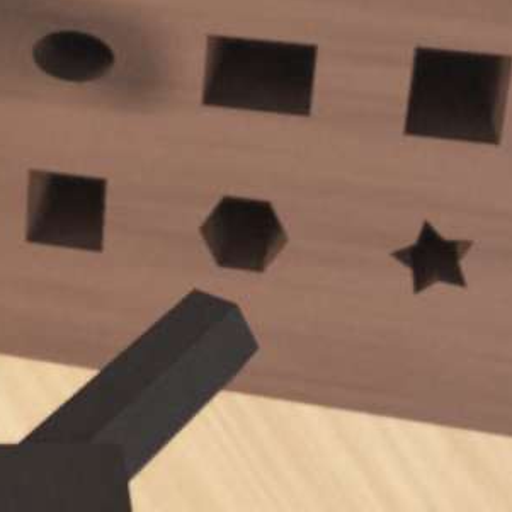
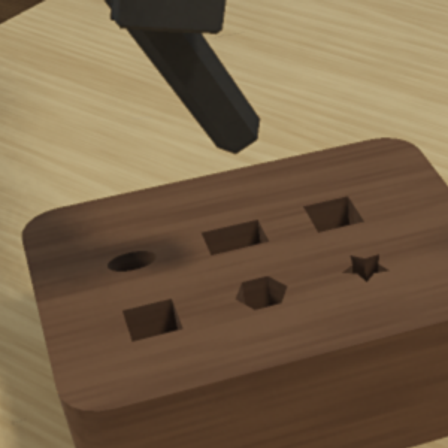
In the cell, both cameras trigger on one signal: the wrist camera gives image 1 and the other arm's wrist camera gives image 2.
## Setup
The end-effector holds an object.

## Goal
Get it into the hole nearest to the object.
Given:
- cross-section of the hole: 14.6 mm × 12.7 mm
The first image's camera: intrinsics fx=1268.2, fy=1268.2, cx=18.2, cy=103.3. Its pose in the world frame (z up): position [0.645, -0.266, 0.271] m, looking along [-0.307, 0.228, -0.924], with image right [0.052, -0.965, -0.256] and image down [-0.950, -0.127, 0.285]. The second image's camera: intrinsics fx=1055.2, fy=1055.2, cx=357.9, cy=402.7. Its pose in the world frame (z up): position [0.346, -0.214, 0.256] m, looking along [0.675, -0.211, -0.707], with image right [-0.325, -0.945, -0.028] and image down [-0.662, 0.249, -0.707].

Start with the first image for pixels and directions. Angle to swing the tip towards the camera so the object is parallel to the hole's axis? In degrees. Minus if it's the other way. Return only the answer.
-14

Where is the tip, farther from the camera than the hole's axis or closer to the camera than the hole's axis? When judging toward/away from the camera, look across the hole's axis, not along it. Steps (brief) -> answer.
The first image: tip at [218, 329], hole at [243, 234]
The second image: tip at [239, 134], hole at [261, 292]
Let g be the gap along the axis, d the offset away from the first image's camera, and s the offset to the right in the first image
s ≈ -0.3 mm
In the first image it looks 12.6 mm out along the axis: 0.39 g + 0.92 d = 12.6
In the second image it looks 38.0 mm out along the axis: 0.78 g - 0.62 d + 0.05 s = 38.0
Solving: g = 44.6 mm, d = -5.2 mm
Final answer: closer

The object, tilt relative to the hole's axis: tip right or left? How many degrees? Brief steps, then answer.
Tip at [218, 329]
20 mm back along its center line: [127, 414]
If it were straight, that would be at [198, 408]
The difference has a component of 68.3 px left
At about 8.77 px/mm, that's 68.3 / 8.77 = 7.8 mm
Its rear end leans asin(7.8 / 20) = 23° that way, so its tip points right
Final answer: 23 degrees right

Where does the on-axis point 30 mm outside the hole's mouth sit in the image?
[223, 315]

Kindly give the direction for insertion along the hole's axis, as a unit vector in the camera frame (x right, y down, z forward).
[0.26, -0.28, 0.92]

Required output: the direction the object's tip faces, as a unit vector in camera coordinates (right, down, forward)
[0.64, -0.38, 0.67]

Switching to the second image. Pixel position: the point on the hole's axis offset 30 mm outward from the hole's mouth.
[250, 197]

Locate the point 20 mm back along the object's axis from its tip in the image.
[199, 79]

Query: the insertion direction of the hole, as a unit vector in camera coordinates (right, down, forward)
[0.03, 0.71, 0.71]

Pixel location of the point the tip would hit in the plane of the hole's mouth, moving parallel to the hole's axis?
[257, 281]

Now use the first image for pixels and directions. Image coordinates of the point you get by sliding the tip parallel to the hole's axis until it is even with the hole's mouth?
[248, 205]
